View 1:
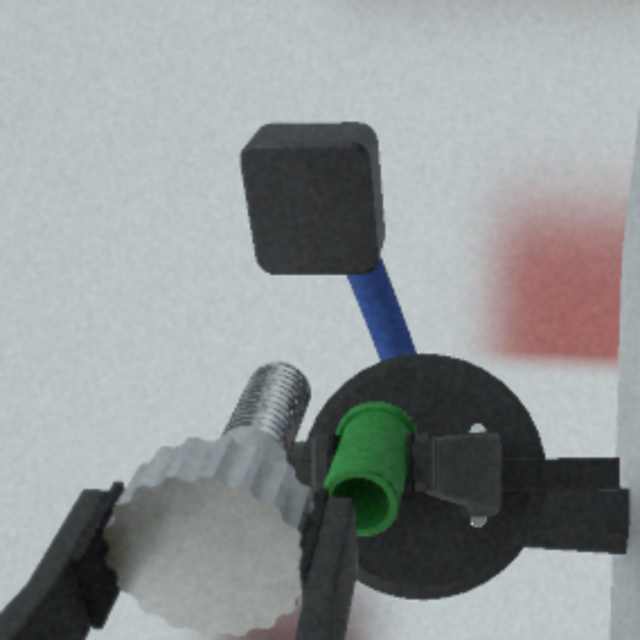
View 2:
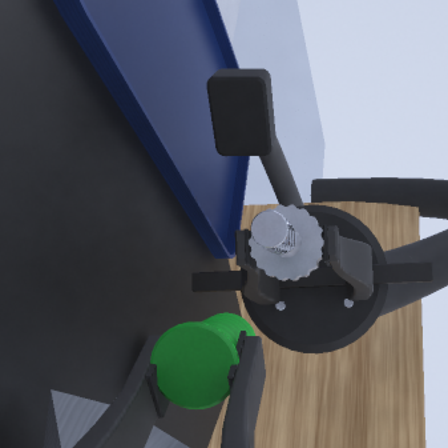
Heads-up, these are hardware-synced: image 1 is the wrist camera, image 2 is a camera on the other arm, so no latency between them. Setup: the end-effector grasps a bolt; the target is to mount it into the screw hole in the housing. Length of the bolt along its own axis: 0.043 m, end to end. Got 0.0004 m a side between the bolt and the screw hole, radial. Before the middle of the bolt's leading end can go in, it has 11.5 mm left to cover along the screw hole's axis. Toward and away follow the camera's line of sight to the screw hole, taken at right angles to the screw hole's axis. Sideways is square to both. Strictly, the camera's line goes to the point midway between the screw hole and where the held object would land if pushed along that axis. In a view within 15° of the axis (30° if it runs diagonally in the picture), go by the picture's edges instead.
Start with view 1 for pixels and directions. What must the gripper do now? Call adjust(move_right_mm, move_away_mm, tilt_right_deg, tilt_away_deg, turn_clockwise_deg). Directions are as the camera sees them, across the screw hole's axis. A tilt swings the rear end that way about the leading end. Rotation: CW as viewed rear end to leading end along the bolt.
adjust(19.2, 21.0, -3, -5, 0)
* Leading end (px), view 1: (280, 388)
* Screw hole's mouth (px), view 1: (359, 503)
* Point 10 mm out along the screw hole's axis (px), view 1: (351, 532)
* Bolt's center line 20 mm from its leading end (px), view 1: (251, 456)
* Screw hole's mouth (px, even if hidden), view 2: (227, 341)
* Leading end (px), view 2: (269, 228)
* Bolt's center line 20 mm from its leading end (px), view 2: (280, 237)
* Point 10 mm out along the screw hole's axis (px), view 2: (236, 334)
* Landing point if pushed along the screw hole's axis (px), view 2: (261, 227)
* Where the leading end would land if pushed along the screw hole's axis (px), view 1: (295, 362)
